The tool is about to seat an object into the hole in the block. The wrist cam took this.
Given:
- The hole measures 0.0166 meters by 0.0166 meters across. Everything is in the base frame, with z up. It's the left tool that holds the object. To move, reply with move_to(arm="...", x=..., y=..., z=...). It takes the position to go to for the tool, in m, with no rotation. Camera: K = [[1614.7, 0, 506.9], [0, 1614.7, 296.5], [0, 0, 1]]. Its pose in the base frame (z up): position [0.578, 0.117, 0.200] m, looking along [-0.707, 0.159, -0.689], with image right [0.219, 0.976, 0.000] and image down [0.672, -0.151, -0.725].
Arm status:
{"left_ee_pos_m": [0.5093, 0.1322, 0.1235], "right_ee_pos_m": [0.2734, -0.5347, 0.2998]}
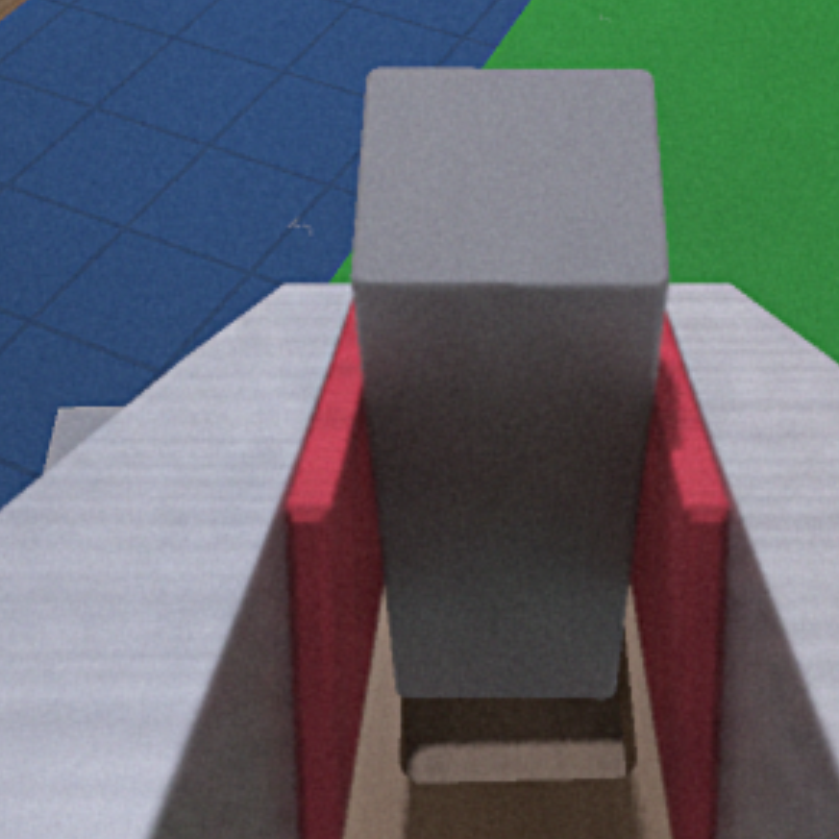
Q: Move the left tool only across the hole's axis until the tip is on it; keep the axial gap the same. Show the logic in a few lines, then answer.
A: Now at [0.5093, 0.1322, 0.1235]
Move by [0.0007, 0.0006, 0.0000]
x: 0.5093 + 0.0007 = 0.5100
y: 0.1322 + 0.0006 = 0.1328
z: 0.1235 + 0.0000 = 0.1235
Answer: move_to(arm="left", x=0.5100, y=0.1328, z=0.1235)
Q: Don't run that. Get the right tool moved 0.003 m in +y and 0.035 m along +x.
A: move_to(arm="right", x=0.3084, y=-0.5317, z=0.2998)
